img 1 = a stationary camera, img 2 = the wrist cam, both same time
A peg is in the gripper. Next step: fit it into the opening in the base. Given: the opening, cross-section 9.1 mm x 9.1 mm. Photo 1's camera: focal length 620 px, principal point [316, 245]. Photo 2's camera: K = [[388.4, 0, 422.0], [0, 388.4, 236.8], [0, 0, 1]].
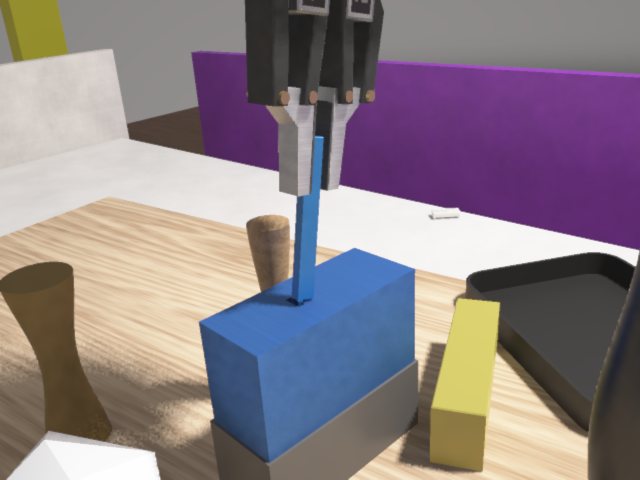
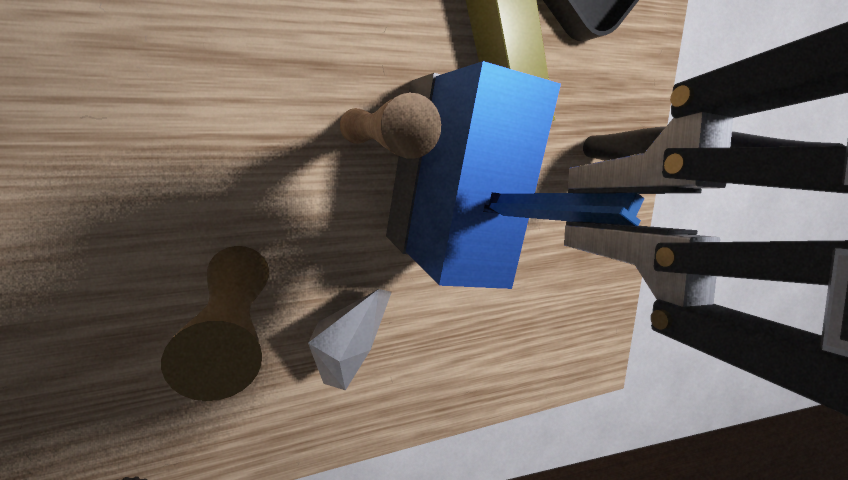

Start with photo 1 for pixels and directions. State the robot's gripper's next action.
Swing the peg's back end 7 deg to the left and 6 deg nearer to the camera, pivoting on its tip. Turn it 22 deg anticlockwise, as seen from its back end. Shift the peg 0.15 cm to the left and 0.15 cm further from the camera. Then slide it straight in.
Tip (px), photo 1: [303, 298]
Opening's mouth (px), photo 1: [299, 299]
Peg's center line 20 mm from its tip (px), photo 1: [305, 254]
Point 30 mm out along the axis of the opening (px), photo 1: [294, 236]
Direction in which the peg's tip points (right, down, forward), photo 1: [-0.06, 0.95, 0.30]
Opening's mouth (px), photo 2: [494, 202]
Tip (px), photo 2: [499, 203]
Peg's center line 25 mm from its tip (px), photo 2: [535, 204]
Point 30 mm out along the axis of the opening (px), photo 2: [533, 217]
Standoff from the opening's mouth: 0.14 cm
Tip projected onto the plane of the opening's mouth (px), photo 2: [498, 203]
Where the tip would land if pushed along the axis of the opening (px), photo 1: [303, 300]
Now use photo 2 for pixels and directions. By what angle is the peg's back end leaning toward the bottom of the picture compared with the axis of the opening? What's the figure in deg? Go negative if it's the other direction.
-9
